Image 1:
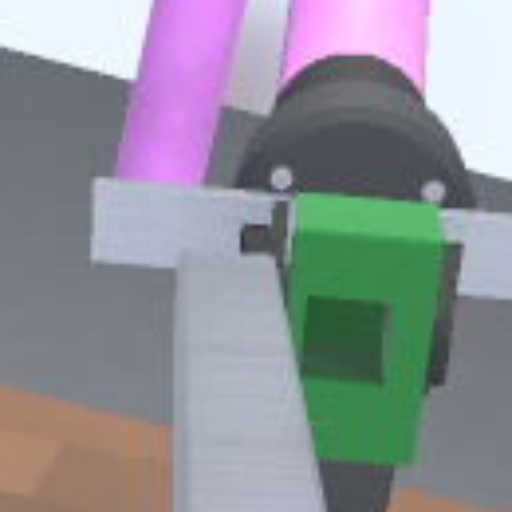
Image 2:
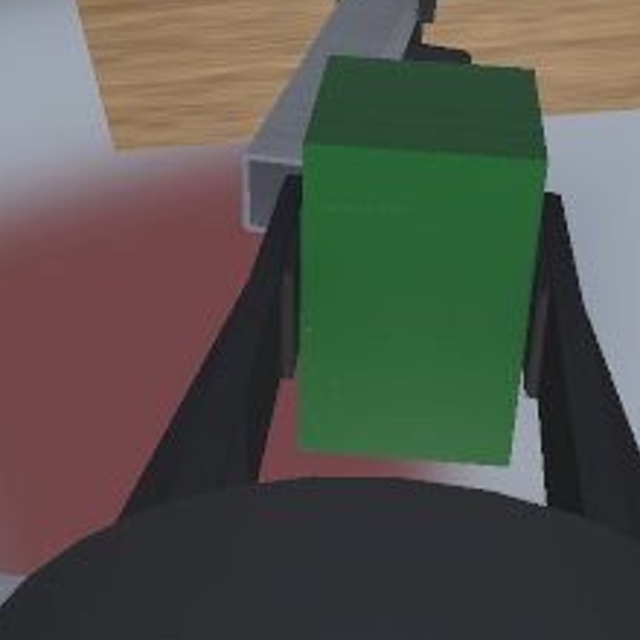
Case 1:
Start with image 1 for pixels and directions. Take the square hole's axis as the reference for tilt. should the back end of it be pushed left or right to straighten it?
left
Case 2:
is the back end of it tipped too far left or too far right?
right
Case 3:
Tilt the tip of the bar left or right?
Right
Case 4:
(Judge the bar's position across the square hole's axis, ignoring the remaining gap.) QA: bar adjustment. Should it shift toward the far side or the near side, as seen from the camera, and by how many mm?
Far side, 14.7 mm
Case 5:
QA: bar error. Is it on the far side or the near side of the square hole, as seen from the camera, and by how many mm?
Near side, 14.7 mm
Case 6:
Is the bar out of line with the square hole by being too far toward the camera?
Yes
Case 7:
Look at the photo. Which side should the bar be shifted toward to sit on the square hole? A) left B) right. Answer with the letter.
B
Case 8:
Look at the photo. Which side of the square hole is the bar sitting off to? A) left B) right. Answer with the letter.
A
